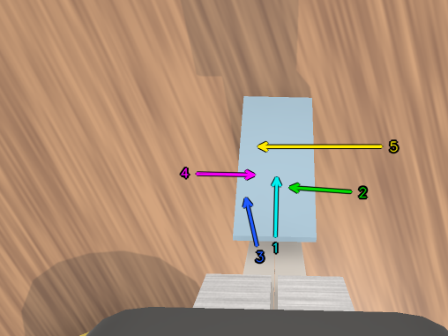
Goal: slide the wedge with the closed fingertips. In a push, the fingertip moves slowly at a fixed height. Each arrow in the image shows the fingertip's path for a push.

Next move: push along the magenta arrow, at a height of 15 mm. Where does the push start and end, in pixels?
From (197, 173) to (253, 174)

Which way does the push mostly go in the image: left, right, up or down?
right

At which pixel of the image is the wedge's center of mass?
(276, 174)

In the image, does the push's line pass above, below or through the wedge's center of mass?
Through it

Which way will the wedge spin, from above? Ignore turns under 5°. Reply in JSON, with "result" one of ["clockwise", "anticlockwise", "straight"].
{"result": "straight"}
